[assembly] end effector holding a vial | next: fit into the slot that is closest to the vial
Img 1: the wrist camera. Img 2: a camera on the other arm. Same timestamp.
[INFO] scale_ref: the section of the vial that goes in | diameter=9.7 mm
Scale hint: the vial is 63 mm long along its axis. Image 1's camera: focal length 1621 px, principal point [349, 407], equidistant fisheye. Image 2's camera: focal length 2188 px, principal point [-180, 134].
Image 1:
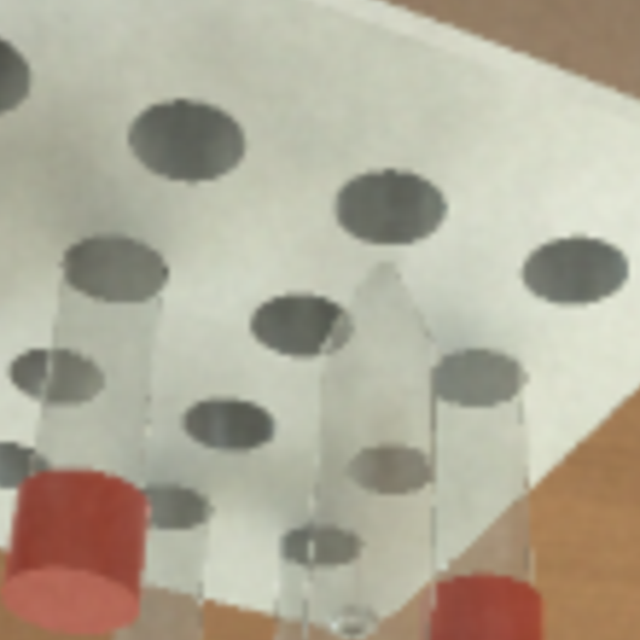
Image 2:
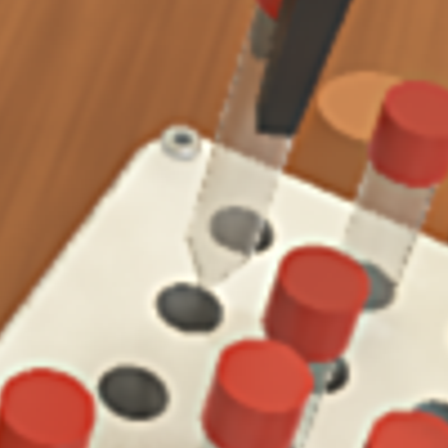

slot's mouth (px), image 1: [389, 208]
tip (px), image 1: [384, 270]
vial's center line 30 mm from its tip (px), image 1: [370, 572]
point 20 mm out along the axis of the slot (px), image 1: [387, 391]
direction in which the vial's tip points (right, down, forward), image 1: [0.05, -0.83, 0.56]
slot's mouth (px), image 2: [189, 308]
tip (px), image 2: [207, 283]
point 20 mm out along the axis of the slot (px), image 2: [217, 211]
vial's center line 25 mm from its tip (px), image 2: [246, 159]
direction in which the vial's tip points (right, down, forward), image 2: [-0.09, 0.71, 0.70]
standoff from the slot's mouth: 6.1 mm
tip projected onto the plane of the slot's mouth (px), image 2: [198, 311]
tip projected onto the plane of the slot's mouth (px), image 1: [385, 218]
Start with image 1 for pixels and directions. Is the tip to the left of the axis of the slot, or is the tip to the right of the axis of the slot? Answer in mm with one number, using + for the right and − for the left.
-0.4
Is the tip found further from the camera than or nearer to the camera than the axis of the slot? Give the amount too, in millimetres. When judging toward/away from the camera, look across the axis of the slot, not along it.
further, 1.3 mm
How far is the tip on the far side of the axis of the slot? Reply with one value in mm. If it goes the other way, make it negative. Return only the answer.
1.3
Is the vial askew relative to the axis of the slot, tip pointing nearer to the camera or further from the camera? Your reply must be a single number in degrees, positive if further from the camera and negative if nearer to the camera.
-1
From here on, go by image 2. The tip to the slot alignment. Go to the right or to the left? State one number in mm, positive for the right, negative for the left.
-1.4
